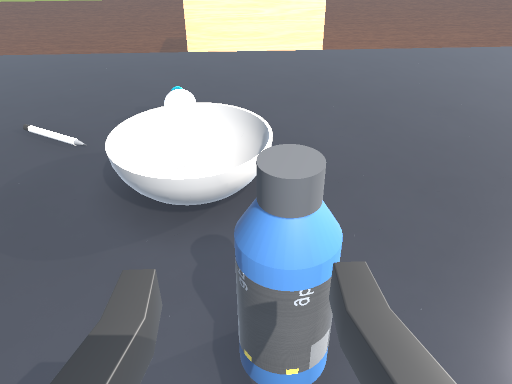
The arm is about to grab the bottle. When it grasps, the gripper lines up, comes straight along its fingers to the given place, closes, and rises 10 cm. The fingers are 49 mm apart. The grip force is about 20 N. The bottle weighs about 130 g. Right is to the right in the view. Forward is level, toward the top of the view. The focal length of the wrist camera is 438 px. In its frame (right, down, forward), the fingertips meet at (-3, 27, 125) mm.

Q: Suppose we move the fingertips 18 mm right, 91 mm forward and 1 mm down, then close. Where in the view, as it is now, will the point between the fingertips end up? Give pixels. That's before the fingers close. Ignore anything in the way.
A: (289, 140)

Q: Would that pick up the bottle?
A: Yes

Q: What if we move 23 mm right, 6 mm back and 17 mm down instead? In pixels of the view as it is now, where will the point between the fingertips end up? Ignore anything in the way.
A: (325, 341)

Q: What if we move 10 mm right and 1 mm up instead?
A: (279, 282)

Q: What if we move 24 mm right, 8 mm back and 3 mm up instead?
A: (336, 298)

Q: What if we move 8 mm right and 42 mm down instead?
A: (271, 372)

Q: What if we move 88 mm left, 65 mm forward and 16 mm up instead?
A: (21, 132)

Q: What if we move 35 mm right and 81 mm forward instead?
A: (328, 148)
